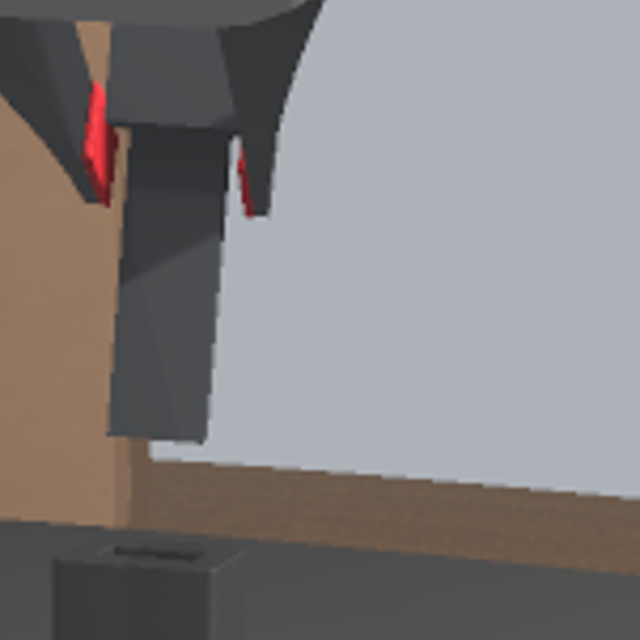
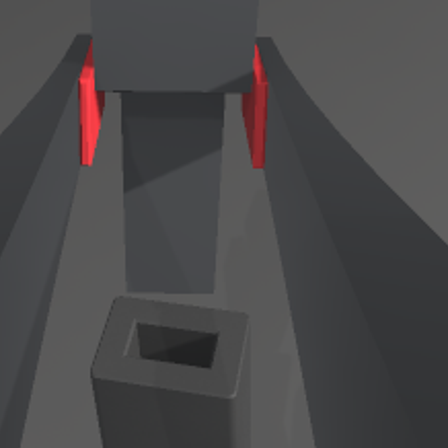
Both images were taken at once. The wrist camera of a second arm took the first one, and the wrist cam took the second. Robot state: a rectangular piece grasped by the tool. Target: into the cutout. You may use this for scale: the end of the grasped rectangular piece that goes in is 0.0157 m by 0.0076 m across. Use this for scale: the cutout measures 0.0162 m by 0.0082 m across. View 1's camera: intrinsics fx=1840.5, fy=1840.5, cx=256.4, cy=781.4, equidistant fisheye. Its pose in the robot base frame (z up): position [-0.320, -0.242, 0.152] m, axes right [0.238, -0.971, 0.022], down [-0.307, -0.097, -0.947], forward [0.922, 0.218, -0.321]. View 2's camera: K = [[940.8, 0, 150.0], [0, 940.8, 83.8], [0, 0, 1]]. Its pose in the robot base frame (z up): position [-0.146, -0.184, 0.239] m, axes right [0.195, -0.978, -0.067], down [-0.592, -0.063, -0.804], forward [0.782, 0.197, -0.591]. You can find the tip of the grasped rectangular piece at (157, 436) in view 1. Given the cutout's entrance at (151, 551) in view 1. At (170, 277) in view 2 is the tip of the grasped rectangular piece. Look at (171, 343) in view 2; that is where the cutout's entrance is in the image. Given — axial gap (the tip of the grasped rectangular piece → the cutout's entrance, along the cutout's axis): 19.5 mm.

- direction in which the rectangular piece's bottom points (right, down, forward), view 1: [-0.09, 0.94, 0.34]
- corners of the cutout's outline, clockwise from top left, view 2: (136, 320), (216, 332), (209, 366), (126, 354)
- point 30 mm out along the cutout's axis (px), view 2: (162, 233)
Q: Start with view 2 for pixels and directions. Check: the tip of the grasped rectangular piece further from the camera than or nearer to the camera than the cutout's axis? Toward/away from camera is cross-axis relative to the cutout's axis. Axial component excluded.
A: nearer
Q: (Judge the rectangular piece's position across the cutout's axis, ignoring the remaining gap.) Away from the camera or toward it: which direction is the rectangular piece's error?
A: Toward the camera.
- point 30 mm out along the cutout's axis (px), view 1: (153, 372)
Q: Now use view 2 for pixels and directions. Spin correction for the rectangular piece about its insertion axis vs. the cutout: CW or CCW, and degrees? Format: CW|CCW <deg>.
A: CW 11
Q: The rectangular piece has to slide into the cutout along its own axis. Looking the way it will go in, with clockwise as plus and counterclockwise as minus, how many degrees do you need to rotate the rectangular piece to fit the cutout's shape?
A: +11°
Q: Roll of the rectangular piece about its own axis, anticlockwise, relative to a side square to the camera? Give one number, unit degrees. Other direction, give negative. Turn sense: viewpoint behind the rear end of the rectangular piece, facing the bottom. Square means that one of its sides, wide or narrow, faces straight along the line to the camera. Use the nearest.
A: 0
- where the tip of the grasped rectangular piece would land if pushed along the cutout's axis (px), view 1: (156, 552)
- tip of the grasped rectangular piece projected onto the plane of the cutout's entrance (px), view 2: (175, 345)
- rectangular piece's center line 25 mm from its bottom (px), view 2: (171, 175)
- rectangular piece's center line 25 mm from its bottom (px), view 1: (169, 285)
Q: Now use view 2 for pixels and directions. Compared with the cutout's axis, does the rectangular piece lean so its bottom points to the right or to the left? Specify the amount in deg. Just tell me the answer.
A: 4° left
